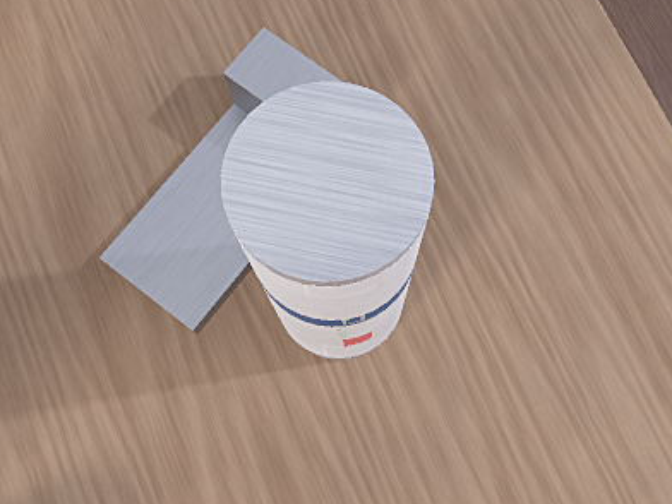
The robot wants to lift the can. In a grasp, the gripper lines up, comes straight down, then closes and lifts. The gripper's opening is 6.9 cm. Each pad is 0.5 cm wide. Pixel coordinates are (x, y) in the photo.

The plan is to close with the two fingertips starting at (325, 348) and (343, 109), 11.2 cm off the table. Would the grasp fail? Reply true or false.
false
